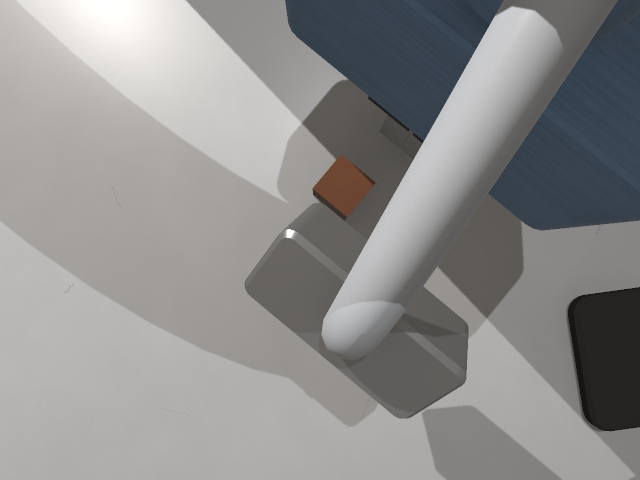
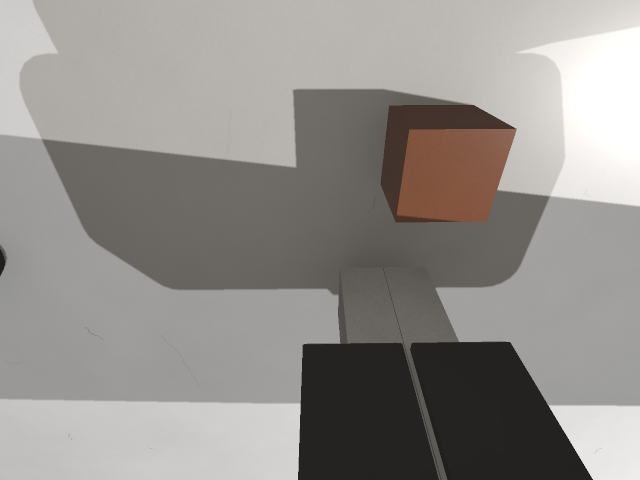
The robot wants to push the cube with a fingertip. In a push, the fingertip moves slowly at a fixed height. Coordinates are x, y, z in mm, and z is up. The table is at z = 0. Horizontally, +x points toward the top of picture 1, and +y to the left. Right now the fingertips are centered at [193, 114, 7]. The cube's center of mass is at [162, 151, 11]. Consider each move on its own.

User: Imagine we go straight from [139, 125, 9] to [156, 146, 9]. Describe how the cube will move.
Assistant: It slides along with almost no turn.

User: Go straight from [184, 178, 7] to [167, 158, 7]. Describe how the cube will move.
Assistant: It slides along with almost no turn.
